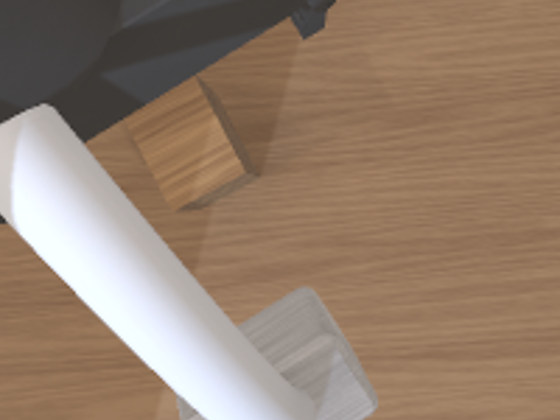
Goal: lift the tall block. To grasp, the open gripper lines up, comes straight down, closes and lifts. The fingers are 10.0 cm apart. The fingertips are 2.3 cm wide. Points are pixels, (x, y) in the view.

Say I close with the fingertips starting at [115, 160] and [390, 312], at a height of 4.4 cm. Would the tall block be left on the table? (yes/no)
yes
